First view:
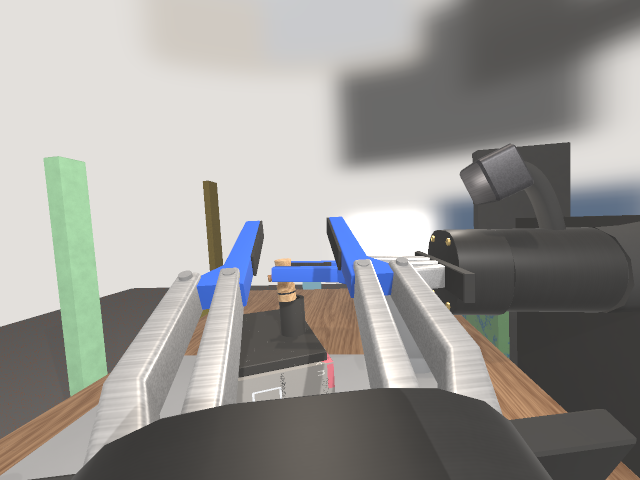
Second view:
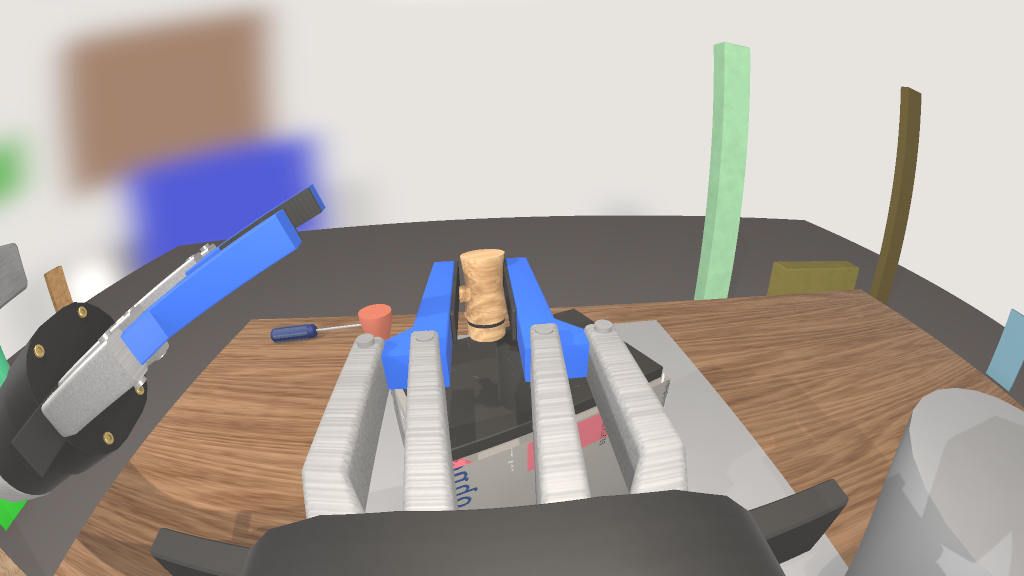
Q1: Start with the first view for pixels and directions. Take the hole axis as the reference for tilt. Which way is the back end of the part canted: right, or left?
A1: It's canted left.
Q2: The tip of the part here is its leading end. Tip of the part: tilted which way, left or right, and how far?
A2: 3° to the right
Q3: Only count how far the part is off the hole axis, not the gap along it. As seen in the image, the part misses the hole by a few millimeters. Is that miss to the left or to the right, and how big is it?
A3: To the left, 3.3 mm
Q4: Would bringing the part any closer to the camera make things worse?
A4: Yes
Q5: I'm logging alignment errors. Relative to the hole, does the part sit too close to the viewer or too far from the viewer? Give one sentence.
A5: It sits too close to the viewer.
